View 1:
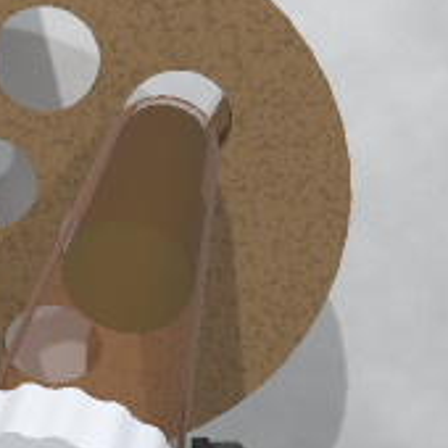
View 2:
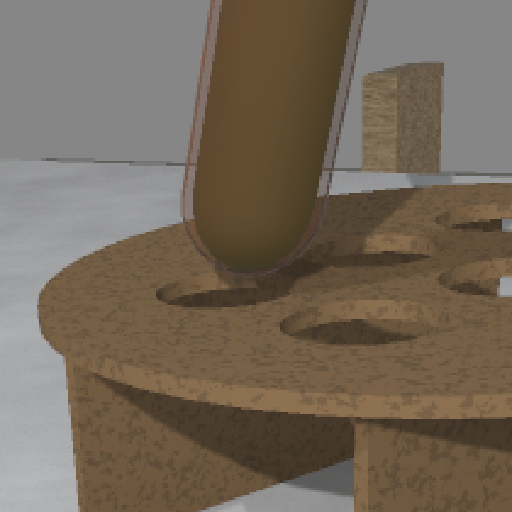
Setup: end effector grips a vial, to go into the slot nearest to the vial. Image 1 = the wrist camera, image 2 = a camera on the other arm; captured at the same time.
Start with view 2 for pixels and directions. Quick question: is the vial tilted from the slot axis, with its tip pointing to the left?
yes
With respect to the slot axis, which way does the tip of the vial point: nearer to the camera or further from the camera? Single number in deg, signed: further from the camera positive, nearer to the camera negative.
1.1
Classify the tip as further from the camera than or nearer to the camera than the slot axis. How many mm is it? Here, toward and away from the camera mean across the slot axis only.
0 mm
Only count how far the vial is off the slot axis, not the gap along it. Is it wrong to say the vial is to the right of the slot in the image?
No
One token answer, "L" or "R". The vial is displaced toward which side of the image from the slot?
R
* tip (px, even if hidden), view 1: (167,131)
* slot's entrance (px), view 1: (176,124)
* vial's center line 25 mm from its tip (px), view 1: (155,173)
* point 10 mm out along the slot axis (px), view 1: (180,136)
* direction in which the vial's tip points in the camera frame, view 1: [0.25, -0.39, 0.89]
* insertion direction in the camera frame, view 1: [0.06, -0.33, 0.94]
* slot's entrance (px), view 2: (227,288)
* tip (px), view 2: (240,271)
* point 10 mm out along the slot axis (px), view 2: (225,235)
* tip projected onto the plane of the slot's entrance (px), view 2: (241,288)
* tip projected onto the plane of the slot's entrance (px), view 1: (166,127)
